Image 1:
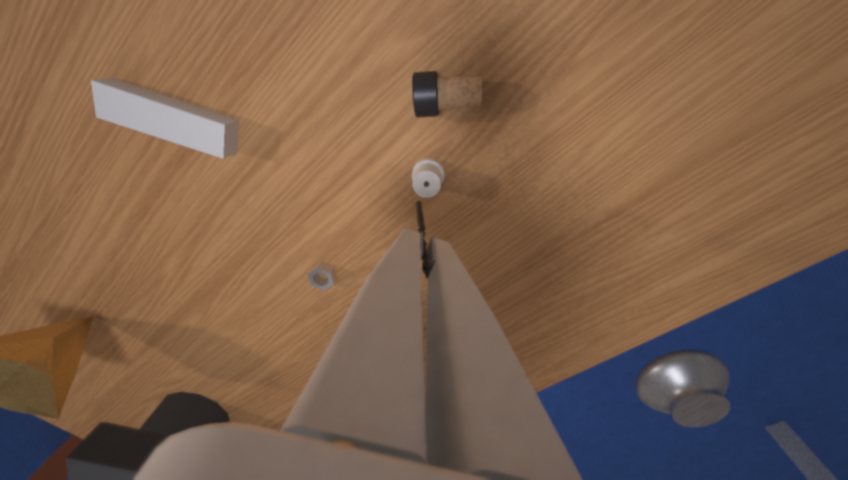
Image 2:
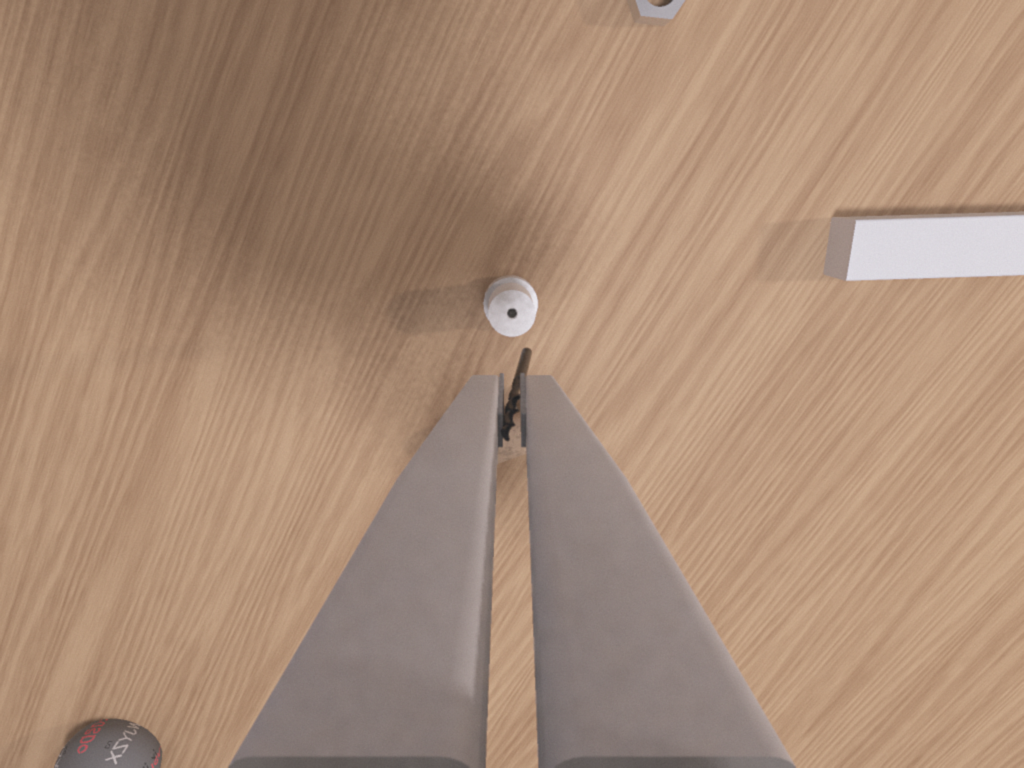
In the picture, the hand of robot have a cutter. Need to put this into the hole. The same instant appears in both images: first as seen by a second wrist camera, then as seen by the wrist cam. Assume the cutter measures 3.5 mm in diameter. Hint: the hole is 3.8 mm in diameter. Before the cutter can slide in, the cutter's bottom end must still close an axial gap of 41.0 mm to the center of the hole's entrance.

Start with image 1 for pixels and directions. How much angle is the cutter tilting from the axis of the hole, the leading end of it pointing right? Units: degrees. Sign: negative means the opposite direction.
-7

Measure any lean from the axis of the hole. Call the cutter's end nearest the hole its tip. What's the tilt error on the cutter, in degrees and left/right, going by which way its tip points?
7° left

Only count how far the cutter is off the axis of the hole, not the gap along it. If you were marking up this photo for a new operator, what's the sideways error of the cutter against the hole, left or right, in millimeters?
Left, 2.7 mm

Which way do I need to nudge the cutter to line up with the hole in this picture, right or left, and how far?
Right, 2.7 mm

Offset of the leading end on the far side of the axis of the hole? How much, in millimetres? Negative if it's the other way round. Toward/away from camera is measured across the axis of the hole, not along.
-3.9

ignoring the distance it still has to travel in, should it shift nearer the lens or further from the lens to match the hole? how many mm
further from the lens, 3.9 mm
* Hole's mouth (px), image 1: [426, 184]
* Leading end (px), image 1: [418, 203]
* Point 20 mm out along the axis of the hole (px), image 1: [424, 196]
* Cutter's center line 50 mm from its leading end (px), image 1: [424, 255]
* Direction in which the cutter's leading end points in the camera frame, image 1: [-0.06, -0.51, 0.85]
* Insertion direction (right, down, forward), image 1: [0.06, -0.48, 0.87]
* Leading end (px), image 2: [526, 352]
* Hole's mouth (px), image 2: [512, 313]
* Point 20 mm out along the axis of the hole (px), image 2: [513, 326]
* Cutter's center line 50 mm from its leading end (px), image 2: [510, 412]
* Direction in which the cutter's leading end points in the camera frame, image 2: [0.10, -0.34, 0.94]
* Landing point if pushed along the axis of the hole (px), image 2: [520, 322]
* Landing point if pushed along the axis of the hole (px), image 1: [423, 177]
